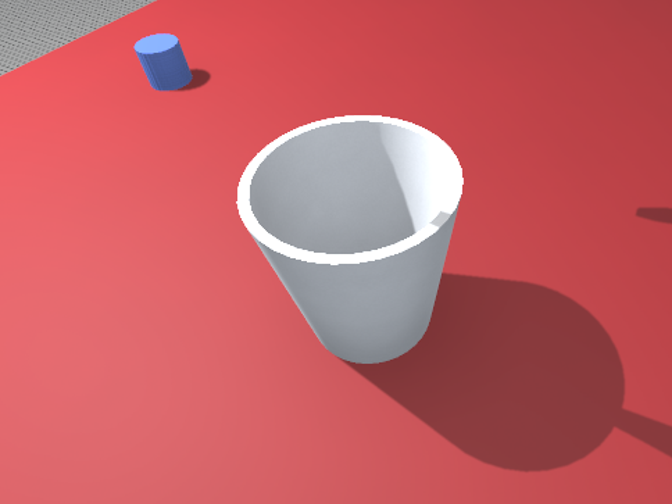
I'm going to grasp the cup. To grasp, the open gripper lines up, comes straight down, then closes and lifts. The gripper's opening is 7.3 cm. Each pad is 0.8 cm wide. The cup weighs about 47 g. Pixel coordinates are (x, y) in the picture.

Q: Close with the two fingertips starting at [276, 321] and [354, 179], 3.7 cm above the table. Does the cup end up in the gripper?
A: Yes.
